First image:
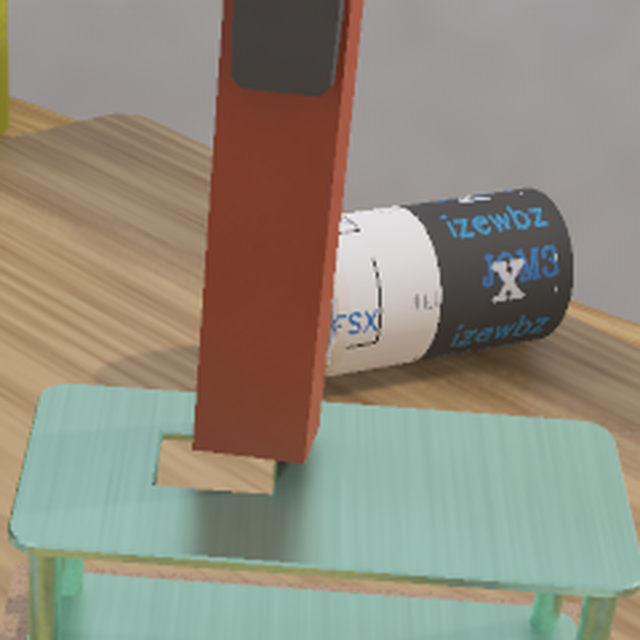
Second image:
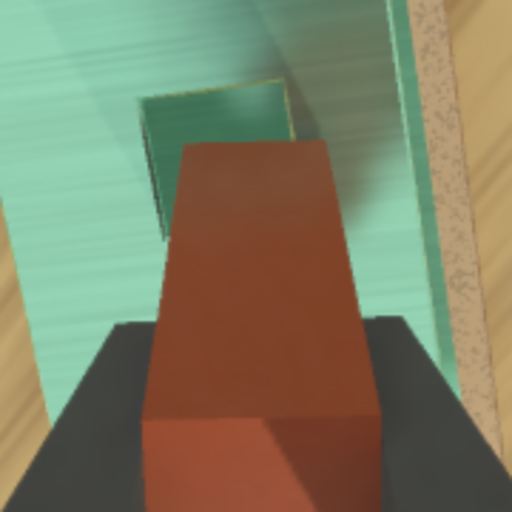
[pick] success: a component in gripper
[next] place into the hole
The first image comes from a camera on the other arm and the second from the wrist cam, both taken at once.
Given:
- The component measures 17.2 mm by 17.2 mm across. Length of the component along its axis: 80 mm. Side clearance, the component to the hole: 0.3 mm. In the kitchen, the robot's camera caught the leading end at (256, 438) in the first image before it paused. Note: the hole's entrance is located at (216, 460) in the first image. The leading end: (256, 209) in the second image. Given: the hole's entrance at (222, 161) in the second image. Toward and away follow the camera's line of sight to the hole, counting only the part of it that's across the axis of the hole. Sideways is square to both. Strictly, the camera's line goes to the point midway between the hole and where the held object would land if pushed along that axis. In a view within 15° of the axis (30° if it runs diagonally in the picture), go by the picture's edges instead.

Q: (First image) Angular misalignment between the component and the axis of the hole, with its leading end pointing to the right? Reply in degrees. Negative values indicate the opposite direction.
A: 0

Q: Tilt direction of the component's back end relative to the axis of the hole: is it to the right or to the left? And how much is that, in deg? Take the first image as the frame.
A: 0 deg
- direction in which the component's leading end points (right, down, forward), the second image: [0.01, -0.32, 0.95]

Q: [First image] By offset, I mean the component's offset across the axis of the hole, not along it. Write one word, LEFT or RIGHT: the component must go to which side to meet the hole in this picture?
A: LEFT
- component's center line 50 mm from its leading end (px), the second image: (260, 367)
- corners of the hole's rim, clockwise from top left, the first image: (162, 429), (275, 438), (272, 492), (155, 484)
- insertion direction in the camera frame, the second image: [0.14, -0.33, 0.93]
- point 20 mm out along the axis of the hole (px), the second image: (196, 210)
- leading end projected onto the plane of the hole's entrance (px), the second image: (258, 203)

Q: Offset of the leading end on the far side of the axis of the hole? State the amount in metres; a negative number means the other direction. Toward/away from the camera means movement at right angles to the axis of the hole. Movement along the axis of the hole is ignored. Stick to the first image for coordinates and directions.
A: 0.004

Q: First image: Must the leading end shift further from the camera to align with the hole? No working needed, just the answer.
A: no

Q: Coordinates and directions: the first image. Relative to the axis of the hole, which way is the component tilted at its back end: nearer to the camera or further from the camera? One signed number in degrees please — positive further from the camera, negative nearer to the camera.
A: 8

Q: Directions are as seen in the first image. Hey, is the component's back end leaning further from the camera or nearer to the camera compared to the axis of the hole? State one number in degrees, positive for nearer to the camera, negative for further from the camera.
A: -8
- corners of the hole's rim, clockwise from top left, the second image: (139, 101), (281, 82), (304, 221), (165, 237)

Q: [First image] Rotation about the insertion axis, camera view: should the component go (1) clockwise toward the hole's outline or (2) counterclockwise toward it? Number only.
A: 2

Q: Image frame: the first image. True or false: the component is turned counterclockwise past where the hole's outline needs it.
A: False
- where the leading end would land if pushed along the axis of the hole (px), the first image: (255, 452)
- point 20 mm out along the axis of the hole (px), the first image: (225, 337)
